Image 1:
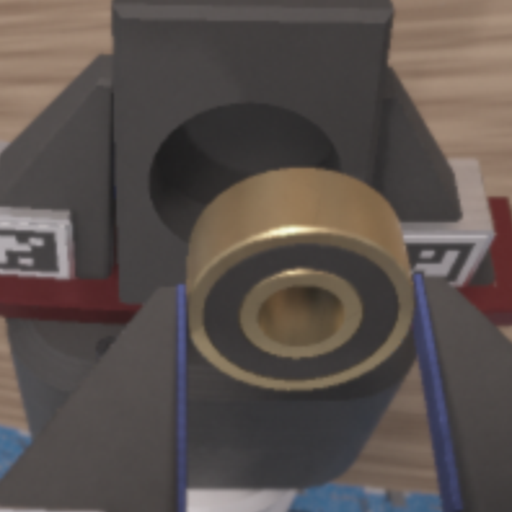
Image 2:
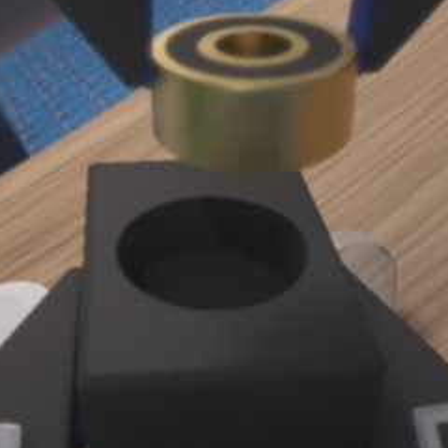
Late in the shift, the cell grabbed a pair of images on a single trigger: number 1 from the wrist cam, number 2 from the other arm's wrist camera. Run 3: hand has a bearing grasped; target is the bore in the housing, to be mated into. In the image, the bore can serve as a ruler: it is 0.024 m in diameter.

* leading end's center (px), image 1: (296, 254)
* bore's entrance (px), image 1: (245, 184)
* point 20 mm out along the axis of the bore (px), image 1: (253, 295)
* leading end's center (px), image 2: (252, 122)
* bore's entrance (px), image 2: (212, 247)
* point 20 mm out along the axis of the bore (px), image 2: (216, 101)
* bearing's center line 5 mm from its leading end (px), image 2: (253, 83)
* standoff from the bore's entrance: 15.9 mm
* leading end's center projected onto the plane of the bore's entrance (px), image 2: (246, 234)
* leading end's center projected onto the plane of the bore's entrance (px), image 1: (285, 168)

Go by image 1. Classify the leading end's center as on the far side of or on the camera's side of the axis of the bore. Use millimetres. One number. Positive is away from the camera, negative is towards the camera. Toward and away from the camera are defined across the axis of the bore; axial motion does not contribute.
-1.8

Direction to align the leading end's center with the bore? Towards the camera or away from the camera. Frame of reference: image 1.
away

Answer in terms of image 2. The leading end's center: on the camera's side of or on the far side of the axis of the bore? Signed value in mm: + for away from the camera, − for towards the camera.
+3.2

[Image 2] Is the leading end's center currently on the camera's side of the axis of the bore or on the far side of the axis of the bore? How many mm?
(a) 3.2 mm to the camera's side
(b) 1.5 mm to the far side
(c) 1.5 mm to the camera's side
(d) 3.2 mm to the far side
d
